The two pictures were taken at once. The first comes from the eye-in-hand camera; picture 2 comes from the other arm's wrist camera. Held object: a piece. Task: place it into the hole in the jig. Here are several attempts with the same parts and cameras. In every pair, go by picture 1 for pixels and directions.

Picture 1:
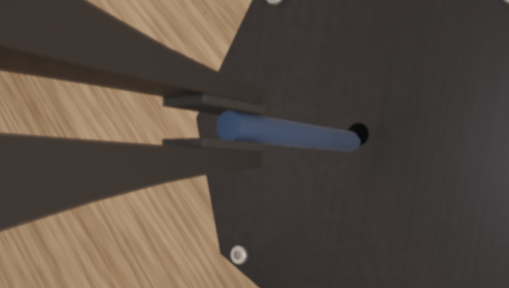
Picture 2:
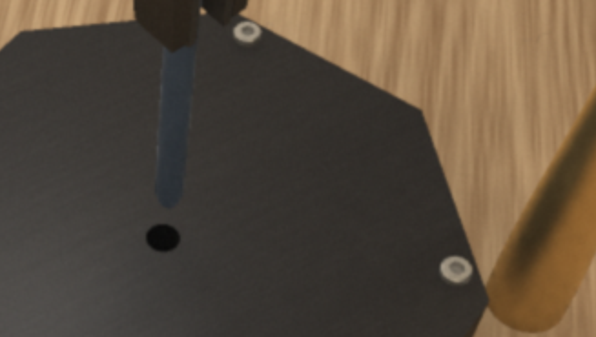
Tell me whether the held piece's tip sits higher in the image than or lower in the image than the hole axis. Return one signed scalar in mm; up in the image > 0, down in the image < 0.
-2.8
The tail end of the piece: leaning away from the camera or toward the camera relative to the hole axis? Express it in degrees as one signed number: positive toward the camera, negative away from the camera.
0
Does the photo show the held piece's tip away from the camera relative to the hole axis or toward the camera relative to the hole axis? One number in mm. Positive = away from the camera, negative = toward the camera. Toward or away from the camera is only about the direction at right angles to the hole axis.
-2.9
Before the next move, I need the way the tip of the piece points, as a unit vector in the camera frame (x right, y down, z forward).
[0.52, 0.03, 0.85]

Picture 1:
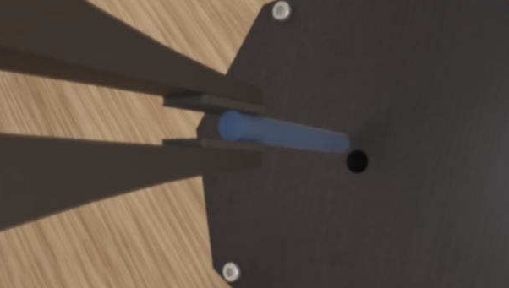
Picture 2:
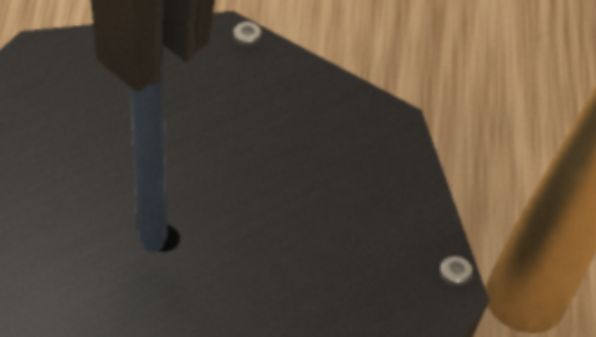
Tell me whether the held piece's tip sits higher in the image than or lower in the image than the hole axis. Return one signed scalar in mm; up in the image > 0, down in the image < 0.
5.3
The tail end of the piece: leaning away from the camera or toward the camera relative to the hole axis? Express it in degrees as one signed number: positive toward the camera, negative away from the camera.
5
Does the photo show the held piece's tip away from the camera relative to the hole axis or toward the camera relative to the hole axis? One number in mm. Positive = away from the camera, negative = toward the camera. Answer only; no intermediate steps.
2.8
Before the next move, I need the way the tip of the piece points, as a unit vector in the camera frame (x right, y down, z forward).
[0.47, 0.04, 0.88]

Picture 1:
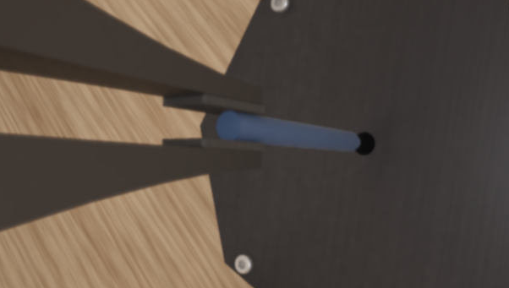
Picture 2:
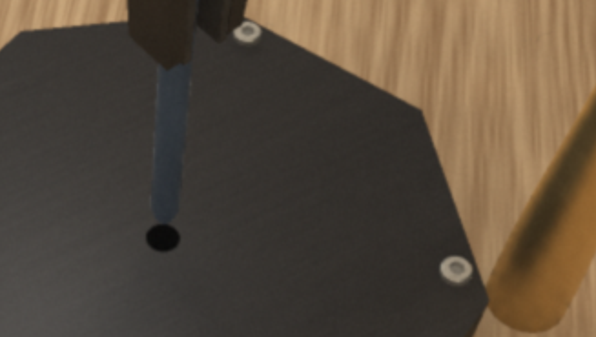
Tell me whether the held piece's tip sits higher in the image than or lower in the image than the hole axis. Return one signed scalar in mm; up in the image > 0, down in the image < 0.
0.0
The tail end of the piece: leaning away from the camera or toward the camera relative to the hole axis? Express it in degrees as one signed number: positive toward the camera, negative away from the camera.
0
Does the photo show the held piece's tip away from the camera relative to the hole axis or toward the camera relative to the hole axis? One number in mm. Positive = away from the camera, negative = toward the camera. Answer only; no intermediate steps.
0.0
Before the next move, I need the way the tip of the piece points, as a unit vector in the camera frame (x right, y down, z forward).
[0.52, 0.03, 0.85]

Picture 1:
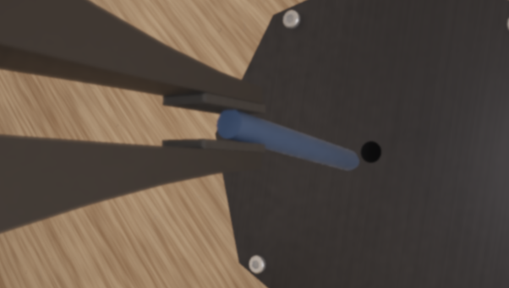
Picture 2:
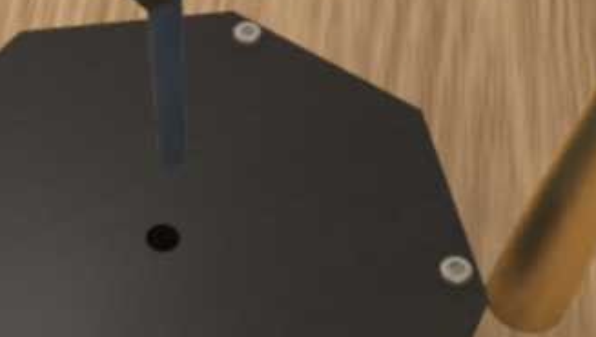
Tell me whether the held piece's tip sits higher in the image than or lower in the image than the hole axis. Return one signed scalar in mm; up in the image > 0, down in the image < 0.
-3.7
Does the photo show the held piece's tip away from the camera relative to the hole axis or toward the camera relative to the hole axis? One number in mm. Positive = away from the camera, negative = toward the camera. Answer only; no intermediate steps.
-3.1
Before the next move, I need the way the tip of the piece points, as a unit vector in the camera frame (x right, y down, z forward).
[0.52, 0.13, 0.85]

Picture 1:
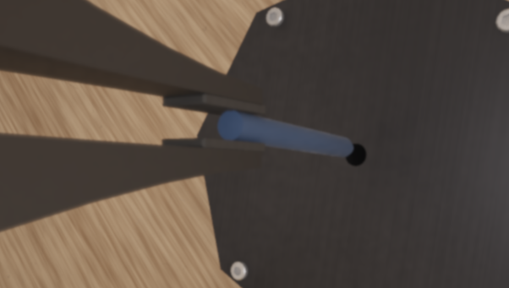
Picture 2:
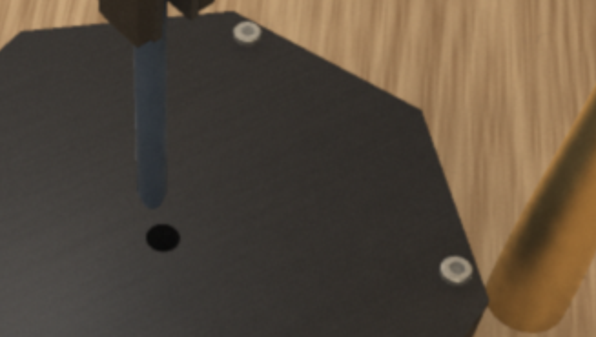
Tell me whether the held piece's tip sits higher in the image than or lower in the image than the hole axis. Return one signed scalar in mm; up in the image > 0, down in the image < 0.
1.9
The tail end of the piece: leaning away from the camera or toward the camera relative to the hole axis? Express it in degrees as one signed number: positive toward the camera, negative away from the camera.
2
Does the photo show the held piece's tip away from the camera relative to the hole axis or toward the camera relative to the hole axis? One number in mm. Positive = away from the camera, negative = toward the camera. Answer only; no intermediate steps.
-2.1
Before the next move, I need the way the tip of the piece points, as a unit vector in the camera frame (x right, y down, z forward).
[0.48, 0.06, 0.87]

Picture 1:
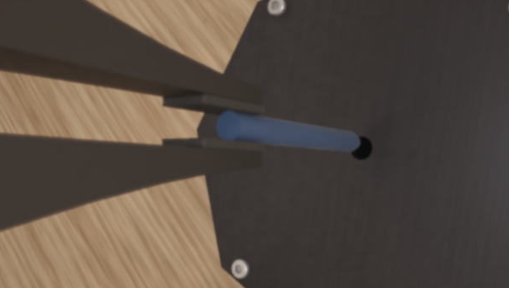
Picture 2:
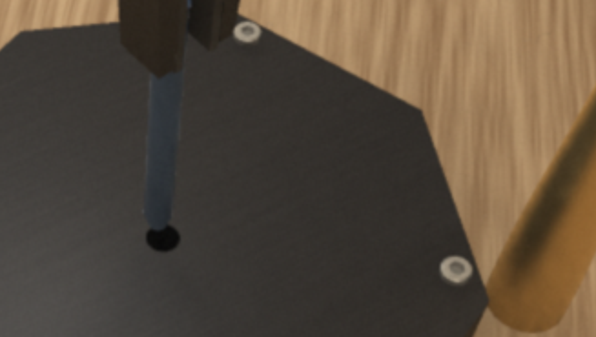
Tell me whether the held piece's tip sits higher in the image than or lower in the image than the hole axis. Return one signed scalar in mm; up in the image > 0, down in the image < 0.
1.6
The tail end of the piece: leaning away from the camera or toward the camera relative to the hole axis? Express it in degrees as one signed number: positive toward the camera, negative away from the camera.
0
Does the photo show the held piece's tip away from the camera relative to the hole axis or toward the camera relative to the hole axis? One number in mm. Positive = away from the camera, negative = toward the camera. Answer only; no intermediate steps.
-0.2
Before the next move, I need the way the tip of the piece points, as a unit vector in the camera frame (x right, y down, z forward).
[0.52, 0.03, 0.85]
